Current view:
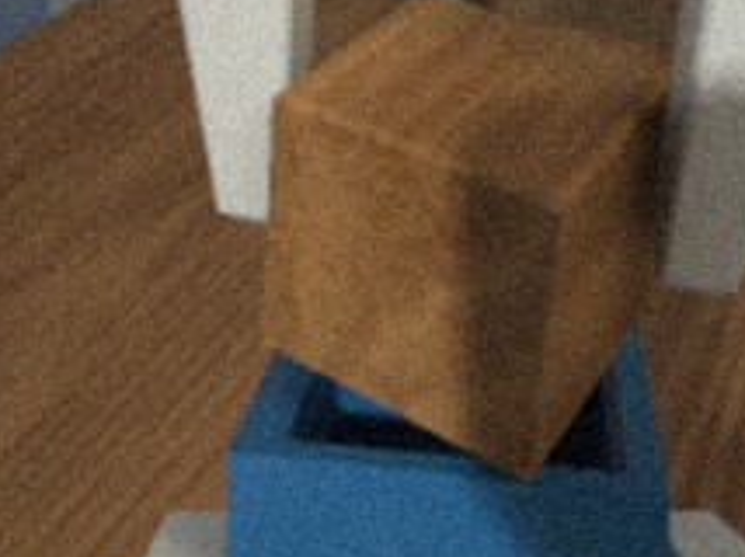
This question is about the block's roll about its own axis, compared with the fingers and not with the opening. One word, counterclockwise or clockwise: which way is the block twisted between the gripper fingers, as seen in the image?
clockwise

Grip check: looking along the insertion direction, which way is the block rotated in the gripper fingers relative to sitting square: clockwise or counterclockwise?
Clockwise

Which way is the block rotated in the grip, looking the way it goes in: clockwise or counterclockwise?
clockwise

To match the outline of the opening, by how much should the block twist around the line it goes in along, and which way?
Anticlockwise, 23°.

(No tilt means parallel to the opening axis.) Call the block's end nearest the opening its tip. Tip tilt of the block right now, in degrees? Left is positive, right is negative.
+4°

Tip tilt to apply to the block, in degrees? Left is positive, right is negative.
-4°

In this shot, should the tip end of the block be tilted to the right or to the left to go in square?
It should be tilted to the right.

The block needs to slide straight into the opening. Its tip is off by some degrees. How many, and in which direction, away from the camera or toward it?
18 degrees, away from the camera.

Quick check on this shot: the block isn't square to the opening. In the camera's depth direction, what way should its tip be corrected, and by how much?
Toward the camera, 18°

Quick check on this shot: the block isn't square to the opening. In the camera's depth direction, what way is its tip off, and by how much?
Away from the camera, 18°

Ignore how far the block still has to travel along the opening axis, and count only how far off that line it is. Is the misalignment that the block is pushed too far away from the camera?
No
